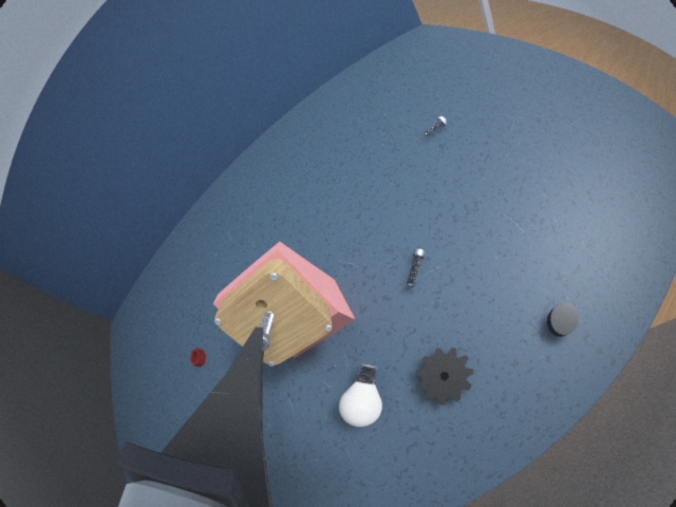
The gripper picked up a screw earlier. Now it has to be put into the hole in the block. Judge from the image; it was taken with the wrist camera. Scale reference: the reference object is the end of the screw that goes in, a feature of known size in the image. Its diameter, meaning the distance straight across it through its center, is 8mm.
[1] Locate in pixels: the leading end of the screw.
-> (269, 315)

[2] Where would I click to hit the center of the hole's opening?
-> (261, 304)

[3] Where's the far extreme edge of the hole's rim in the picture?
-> (260, 309)

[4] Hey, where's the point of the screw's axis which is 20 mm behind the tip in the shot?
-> (264, 329)

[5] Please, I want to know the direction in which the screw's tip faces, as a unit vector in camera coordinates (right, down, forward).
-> [-0.06, -0.28, 0.96]

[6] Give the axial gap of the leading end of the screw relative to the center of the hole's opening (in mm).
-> 5.5 mm

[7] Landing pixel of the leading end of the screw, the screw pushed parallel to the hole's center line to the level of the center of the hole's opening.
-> (270, 311)

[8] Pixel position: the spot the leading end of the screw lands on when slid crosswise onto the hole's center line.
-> (260, 308)

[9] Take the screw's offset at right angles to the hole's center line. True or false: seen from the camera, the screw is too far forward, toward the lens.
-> False

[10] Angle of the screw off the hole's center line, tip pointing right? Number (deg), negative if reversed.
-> 5

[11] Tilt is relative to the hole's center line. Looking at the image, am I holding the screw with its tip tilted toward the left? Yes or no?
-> No

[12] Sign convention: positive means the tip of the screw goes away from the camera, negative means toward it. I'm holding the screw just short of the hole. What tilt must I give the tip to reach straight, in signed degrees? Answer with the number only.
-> -6
